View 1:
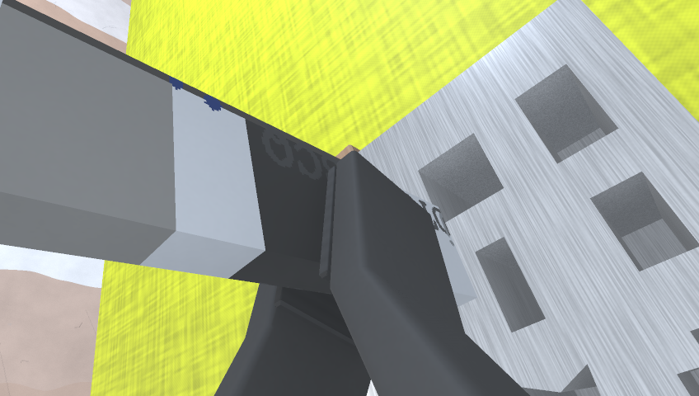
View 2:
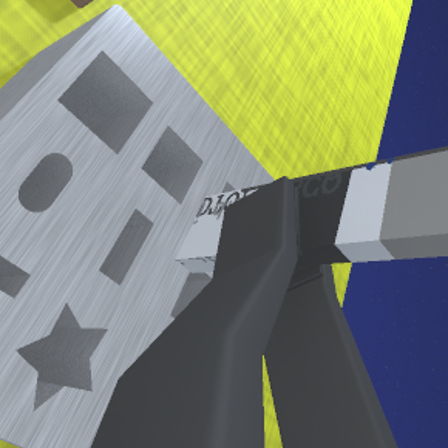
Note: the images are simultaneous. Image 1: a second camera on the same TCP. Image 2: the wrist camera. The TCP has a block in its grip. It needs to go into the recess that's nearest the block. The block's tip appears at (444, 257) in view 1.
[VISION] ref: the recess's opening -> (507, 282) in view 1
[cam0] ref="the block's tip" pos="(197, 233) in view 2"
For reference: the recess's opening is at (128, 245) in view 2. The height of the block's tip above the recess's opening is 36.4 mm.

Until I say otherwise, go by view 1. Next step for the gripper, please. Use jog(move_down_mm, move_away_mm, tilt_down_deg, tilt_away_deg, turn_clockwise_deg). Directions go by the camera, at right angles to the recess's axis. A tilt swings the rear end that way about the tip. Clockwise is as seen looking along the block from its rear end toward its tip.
jog(0.3, -1.3, -1, -1, 0)
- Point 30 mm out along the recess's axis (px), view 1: (461, 265)
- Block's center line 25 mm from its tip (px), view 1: (377, 235)
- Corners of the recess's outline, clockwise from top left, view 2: (135, 208), (154, 223), (120, 285), (98, 270)
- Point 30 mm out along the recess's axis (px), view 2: (184, 239)
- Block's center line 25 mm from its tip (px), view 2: (256, 225)
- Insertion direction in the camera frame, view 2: [-0.79, 0.22, 0.58]
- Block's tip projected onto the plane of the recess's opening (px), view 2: (128, 241)
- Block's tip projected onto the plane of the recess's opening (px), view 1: (503, 280)
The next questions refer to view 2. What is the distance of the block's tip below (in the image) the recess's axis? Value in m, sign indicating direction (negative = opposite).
-0.0013
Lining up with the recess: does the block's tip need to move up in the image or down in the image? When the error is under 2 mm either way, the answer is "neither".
neither
